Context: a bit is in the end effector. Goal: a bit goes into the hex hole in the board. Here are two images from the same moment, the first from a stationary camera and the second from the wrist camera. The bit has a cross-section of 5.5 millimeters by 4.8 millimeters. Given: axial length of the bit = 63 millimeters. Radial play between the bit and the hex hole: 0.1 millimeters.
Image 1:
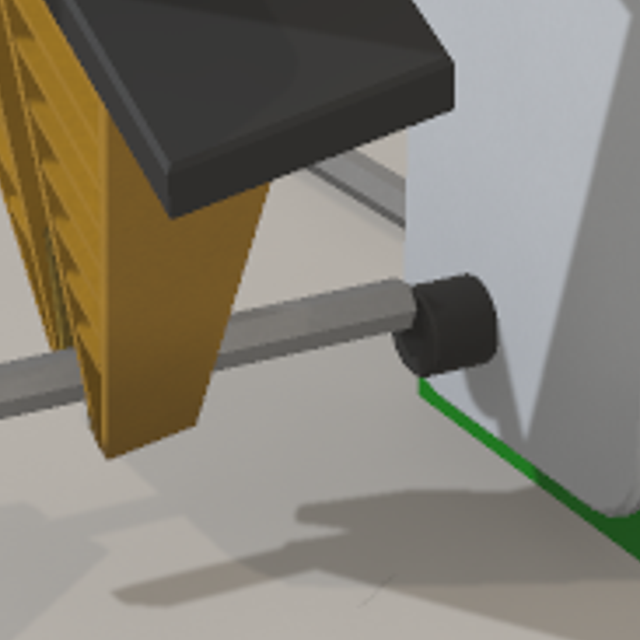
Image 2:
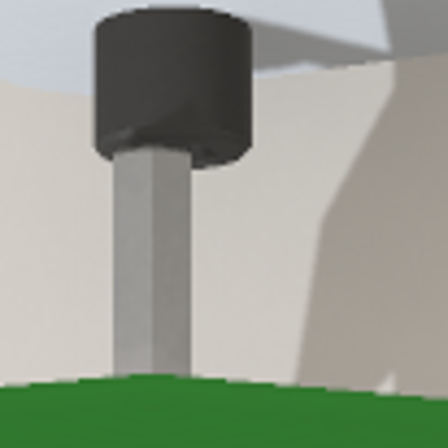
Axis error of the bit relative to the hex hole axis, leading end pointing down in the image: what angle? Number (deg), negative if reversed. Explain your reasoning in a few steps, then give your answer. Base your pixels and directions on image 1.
Leading end at (405, 302)
30 mm back along its center line: (147, 358)
If it were straight, that would be at (147, 358)
The difference has a component of 0.0 px up in the image
At about 9.91 px/mm, that's 0.0 / 9.91 = 0.0 mm
Its rear end leans asin(0.0 / 30) = 0° that way
Answer: 0
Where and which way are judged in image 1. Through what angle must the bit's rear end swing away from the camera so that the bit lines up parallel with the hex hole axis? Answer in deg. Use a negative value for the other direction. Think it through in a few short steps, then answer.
Leading end at (405, 302)
30 mm back along its center line: (147, 358)
If it were straight, that would be at (147, 358)
The difference has a component of 0.0 px away from the camera
At about 3.92 px/mm, that's 0.0 / 3.92 = 0.0 mm
Its rear end leans asin(0.0 / 30) = 0° that way
Answer: 0
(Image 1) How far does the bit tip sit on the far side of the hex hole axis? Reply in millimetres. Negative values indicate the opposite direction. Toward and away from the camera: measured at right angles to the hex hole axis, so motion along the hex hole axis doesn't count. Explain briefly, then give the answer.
Image 1: leading end at (405, 302), hex hole at (411, 333)
Image 2: leading end at (152, 155), hex hole at (172, 152)
Let g be the gap along the axis, d the offset away from image 1's camera, and s the offset downward in image 1
s ≈ -3.3 mm
In image 1 it looks -0.1 mm out along the axis: 0.88 g + 0.47 d = -0.1
In image 2 it looks -1.2 mm across the axis (right is positive): -0.61 d + 0.79 s = -1.2
Solving: g = 1.1 mm, d = -2.3 mm
Answer: -2.3
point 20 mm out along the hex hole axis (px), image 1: (243, 370)
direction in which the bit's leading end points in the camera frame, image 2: [0.00, -1.00, 0.04]
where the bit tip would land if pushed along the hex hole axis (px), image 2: (152, 136)
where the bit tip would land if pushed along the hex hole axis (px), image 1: (415, 300)
